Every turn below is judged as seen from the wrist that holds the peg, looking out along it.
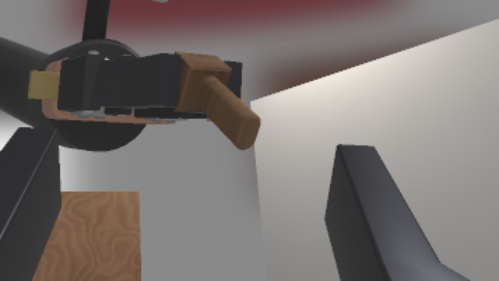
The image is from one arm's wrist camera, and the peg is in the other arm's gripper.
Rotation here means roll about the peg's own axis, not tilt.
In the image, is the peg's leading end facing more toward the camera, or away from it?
Toward
